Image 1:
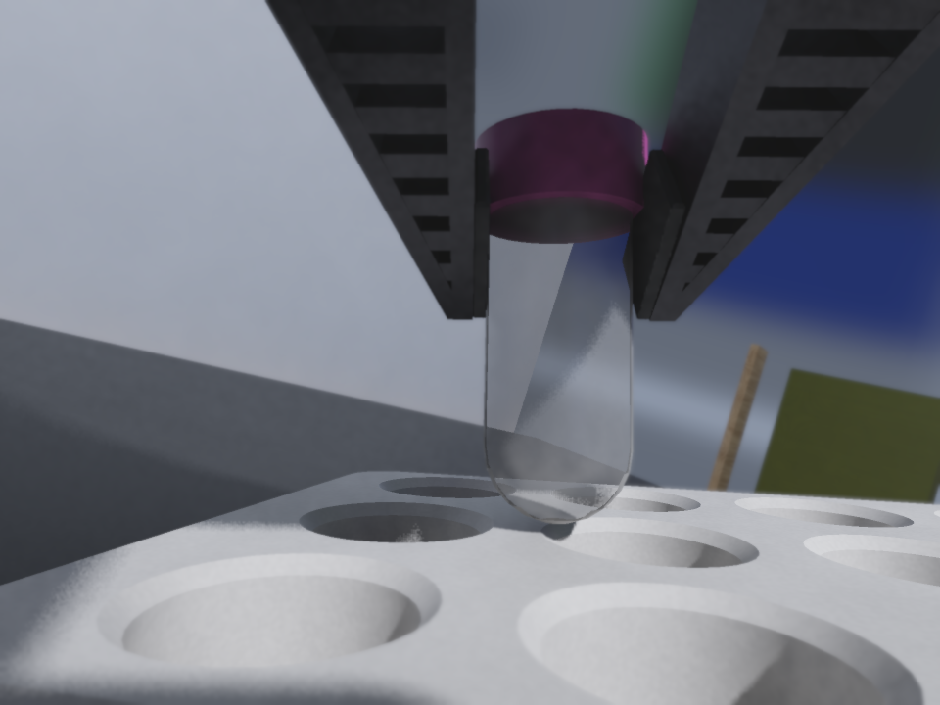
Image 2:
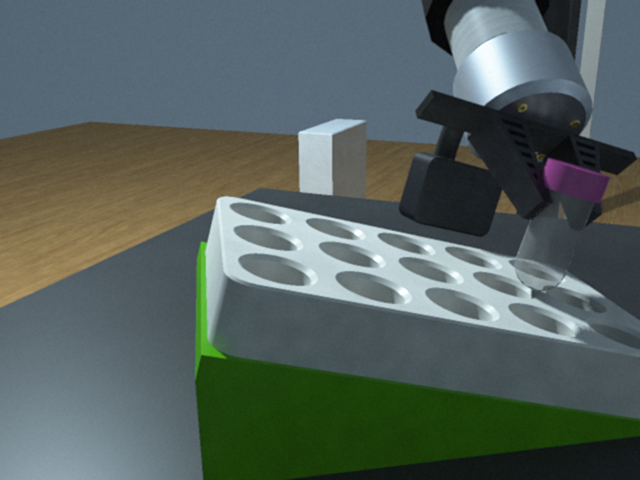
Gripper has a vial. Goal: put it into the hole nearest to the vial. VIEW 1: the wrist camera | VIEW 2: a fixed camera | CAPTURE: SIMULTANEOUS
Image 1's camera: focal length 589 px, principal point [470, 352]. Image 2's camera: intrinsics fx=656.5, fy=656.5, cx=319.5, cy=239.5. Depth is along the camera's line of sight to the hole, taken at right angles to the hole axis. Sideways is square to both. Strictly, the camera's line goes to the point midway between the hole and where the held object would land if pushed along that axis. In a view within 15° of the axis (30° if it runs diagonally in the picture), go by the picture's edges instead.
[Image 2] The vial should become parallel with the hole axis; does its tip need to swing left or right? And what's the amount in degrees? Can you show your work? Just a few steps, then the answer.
Tip at [531, 288]
50 mm back along its center line: [570, 189]
If it were straight, that would be at [568, 188]
The difference has a component of 1.6 px right
At about 2.3 px/mm, that's 1.6 / 2.3 = 0.7 mm
Its back end leans asin(0.7 / 50) = 1° that way, so its tip points left
Answer: right, 1°
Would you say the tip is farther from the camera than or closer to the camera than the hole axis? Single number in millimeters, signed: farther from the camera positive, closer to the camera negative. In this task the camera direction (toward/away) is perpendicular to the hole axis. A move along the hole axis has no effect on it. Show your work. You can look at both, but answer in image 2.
Image 2: tip at [531, 288], hole at [504, 284]
Image 1: tip at [556, 520], hole at [644, 538]
Let g be the gap along the axis, d the offset away from image 2's camera, and s the offset to the right in image 2
s ≈ 12.1 mm
In image 2 it looks 2.6 mm out along the axis: 0.97 g + 0.25 d = 2.6
In image 1 it looks 1.3 mm out along the axis: 0.98 g - 0.19 d + 0.09 s = 1.3
Solving: g = 1.3 mm, d = 5.5 mm
Answer: +5.5
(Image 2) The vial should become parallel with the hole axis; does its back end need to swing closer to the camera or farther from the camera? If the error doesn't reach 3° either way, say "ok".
ok
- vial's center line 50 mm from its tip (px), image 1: [558, 210]
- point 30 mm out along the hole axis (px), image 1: [647, 340]
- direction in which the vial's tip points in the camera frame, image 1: [-0.02, 1.00, -0.08]
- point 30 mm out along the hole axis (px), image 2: [526, 225]
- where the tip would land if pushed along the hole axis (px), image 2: [530, 290]
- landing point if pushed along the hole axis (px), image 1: [555, 529]
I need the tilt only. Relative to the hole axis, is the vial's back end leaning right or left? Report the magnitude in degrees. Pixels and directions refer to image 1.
left, 1°
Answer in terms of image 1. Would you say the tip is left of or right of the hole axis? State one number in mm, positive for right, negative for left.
-13.4
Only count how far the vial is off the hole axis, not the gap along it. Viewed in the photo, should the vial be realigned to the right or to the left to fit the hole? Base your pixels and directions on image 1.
Right
